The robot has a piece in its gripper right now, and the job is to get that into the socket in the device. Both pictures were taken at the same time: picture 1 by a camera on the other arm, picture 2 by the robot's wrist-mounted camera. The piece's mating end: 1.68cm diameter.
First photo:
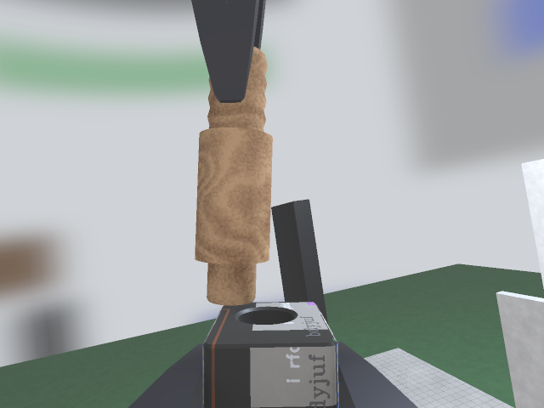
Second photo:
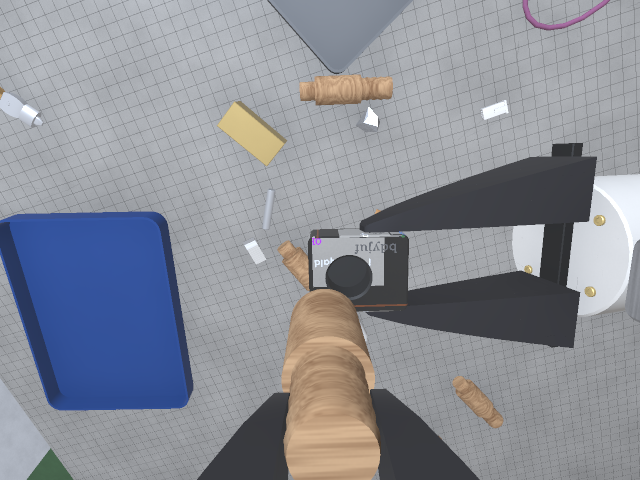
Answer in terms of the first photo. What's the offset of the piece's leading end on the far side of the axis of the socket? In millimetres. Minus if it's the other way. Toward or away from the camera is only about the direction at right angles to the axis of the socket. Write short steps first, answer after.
The first photo: tip at (231, 299), socket at (266, 314)
The second photo: tip at (323, 308), socket at (348, 277)
Let g be the gap along the axis, d the offset away from the first photo's camera, and s the offset to the right in the first photo
s ≈ -11.5 mm
In the first photo it looks 5.4 mm out along the axis: 0.96 g + 0.27 d + 0.01 s = 5.4
In the second photo it looks -13.2 mm across the axis (right is positive): -0.99 d + 0.14 s = -13.2
Solving: g = 2.5 mm, d = 11.7 mm
So: 11.7
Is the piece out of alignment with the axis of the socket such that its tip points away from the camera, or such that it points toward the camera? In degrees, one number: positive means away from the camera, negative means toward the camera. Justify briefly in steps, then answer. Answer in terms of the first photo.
Tip at (231, 299)
50 mm back along its center line: (235, 156)
If it were straight, that would be at (230, 156)
The difference has a component of 0.5 px toward the camera
At about 0.55 px/mm, that's 0.5 / 0.55 = 0.9 mm
Its rear end leans asin(0.9 / 50) = 1° that way, so its tip points away from the camera
So: 1
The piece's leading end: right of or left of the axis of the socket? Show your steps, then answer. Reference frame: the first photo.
Tip at (231, 299), socket at (266, 314)
Gap along the axis ≈ 2.4 mm
Pushed straight in, it lands at (231, 306)
Its miss has a component of 34.9 px left
Scale that way ≈ 3.03 px/mm
Offset = 34.9 / 3.03 = 11.5 mm
So: left
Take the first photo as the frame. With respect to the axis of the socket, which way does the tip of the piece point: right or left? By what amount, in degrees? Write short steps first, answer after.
Tip at (231, 299)
50 mm back along its center line: (235, 156)
If it were straight, that would be at (230, 156)
The difference has a component of 5.6 px right
At about 2.84 px/mm, that's 5.6 / 2.84 = 2.0 mm
Its rear end leans asin(2.0 / 50) = 2° that way, so its tip points left
So: 2° left
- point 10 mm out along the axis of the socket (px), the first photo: (265, 282)
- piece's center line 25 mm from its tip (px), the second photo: (325, 332)
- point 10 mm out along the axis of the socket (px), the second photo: (350, 285)
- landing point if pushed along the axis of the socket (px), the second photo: (323, 306)
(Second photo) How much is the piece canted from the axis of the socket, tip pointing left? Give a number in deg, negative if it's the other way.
1
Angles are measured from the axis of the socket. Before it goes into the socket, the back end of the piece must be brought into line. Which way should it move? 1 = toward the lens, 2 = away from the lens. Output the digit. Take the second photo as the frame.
2
